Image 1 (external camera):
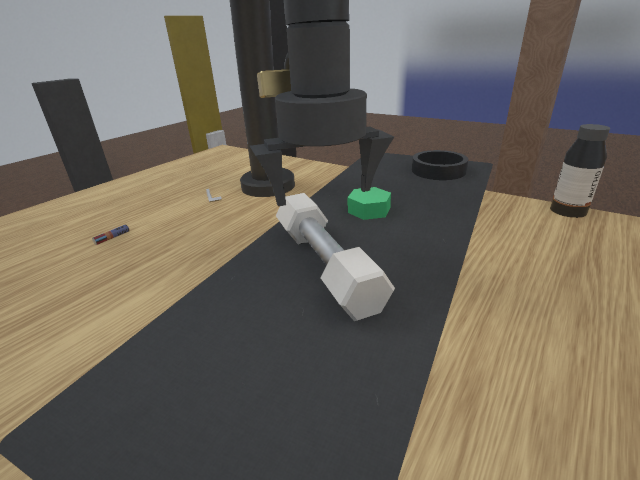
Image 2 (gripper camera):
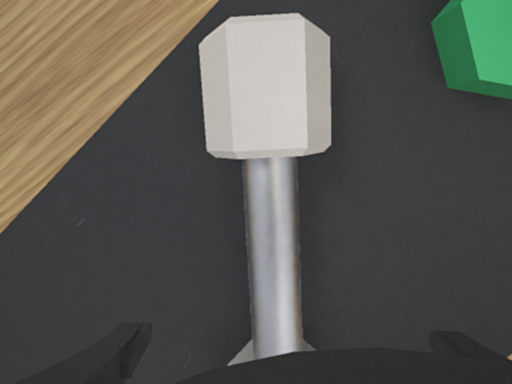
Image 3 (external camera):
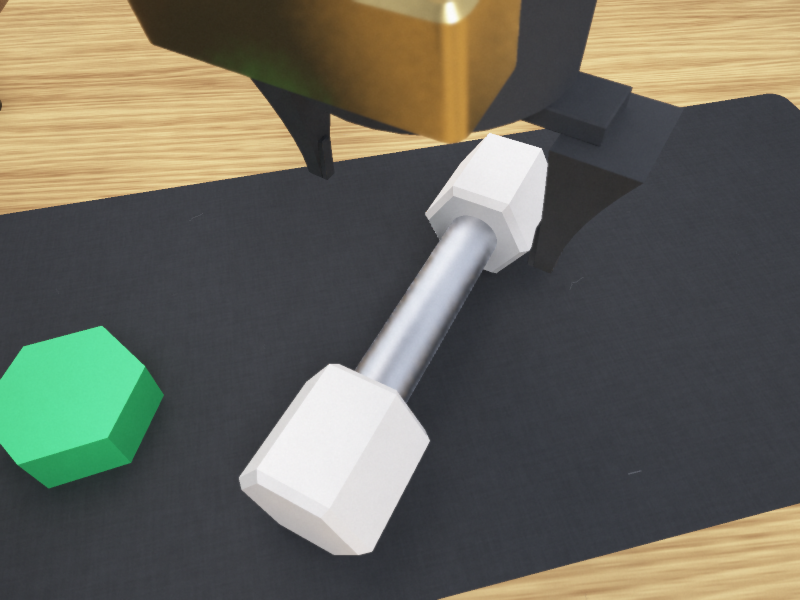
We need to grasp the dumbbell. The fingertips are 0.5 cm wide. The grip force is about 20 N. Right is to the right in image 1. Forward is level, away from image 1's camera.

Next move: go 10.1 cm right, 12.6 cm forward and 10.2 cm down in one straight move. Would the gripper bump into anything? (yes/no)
yes
